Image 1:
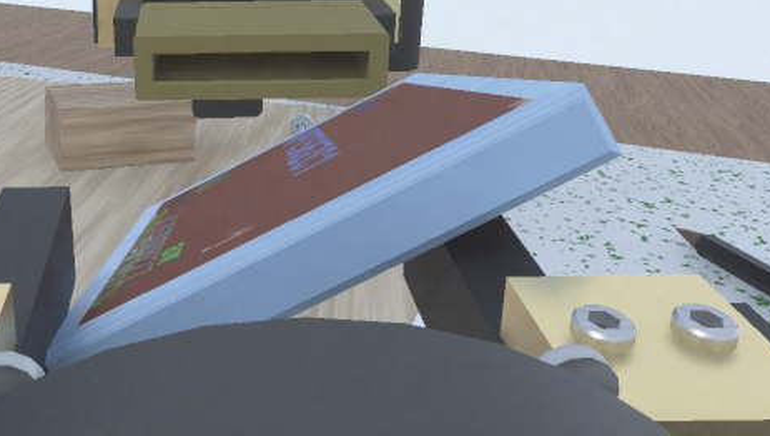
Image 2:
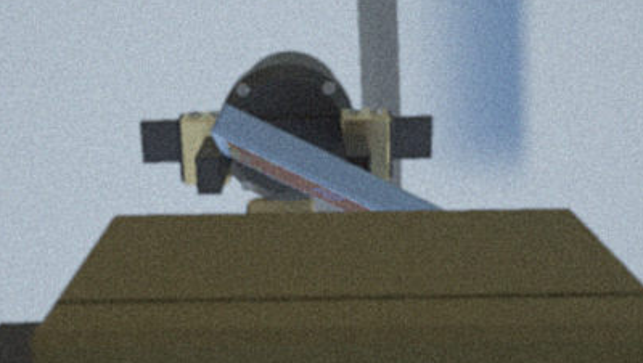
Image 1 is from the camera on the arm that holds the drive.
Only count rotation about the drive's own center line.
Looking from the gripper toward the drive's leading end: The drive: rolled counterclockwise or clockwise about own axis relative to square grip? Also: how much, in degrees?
Counterclockwise, 26°
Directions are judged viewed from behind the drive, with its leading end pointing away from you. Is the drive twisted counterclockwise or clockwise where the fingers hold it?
Counterclockwise
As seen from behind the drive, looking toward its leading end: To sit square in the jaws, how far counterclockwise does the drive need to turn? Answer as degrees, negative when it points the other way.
-26
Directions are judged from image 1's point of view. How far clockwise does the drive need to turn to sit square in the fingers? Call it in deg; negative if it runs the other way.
26
